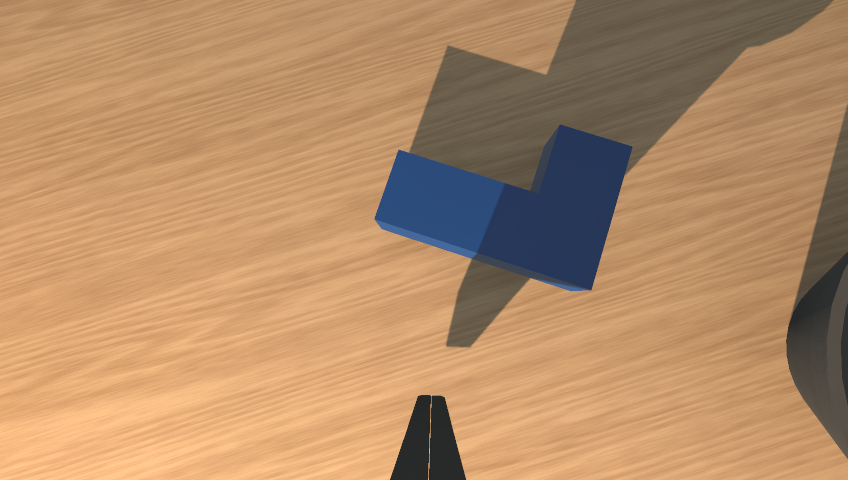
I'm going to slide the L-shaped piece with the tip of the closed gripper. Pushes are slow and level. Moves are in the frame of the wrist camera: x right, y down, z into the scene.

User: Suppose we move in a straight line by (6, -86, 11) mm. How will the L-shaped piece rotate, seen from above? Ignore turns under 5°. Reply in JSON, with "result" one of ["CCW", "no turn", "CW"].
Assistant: {"result": "CW"}

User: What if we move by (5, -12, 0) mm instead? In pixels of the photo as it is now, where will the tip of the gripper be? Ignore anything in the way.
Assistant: (446, 367)
